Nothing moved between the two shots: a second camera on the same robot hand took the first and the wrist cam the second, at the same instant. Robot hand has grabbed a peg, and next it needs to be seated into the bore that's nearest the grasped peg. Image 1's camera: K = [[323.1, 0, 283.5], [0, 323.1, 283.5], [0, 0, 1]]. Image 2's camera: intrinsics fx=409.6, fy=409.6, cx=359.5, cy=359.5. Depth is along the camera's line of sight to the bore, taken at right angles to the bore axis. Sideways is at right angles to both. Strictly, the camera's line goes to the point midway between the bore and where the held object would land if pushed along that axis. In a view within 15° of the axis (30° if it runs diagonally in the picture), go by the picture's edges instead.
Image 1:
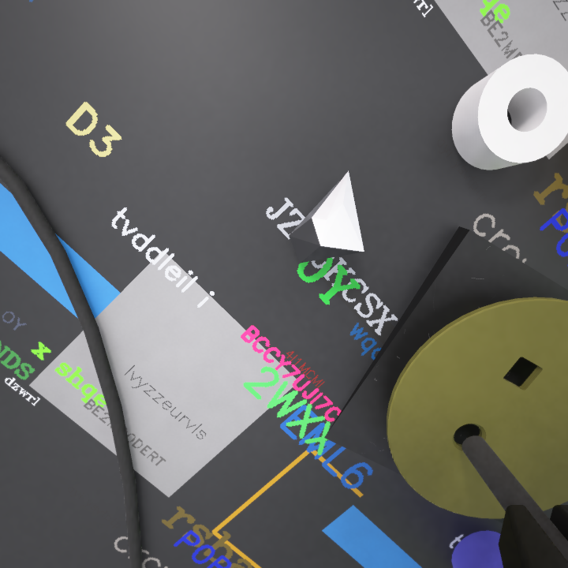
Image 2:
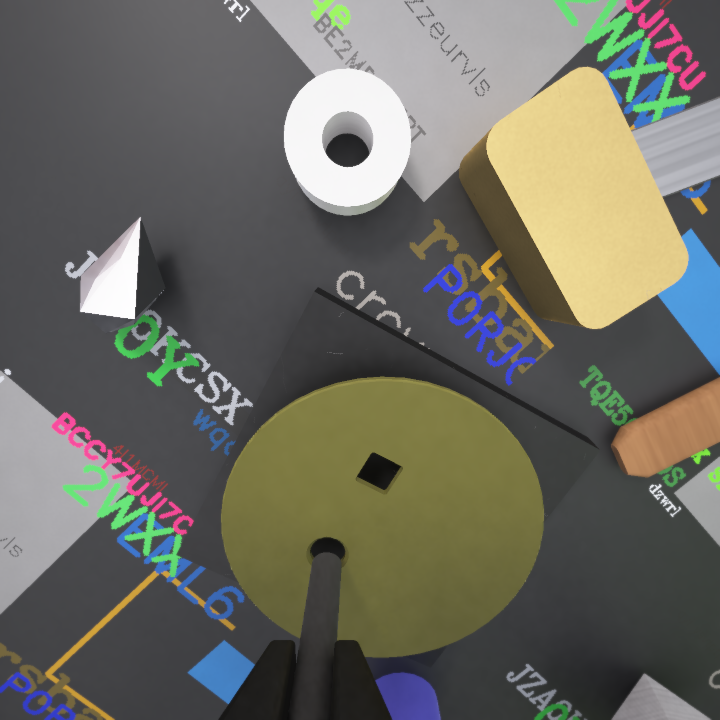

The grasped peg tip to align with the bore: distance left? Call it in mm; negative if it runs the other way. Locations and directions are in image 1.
0
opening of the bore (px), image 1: (469, 437)
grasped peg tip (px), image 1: (472, 444)
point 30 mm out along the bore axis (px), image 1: (551, 544)
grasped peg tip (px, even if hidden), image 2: (327, 563)
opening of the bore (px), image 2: (327, 554)
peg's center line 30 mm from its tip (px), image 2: (311, 705)
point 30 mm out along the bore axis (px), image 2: (312, 690)
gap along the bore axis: 2 mm
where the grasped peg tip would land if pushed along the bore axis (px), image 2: (327, 557)
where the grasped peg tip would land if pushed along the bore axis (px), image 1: (469, 439)
